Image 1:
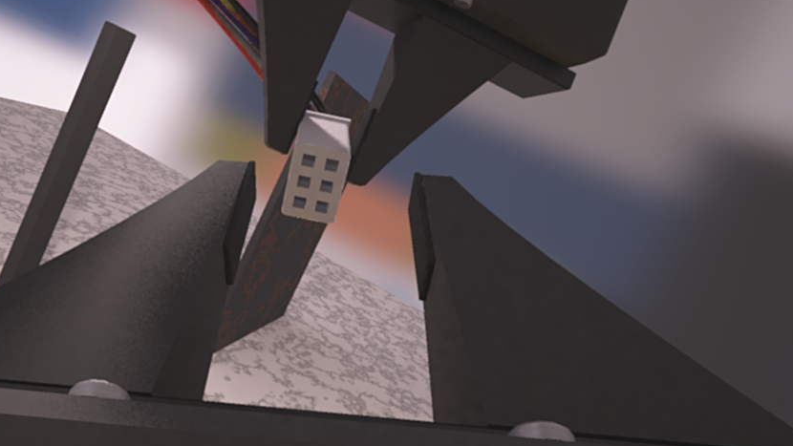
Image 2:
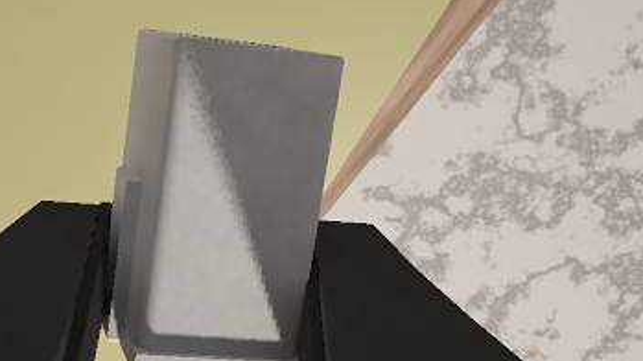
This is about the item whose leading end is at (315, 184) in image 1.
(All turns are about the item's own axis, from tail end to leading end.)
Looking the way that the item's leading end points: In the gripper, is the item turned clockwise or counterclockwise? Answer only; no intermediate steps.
Clockwise
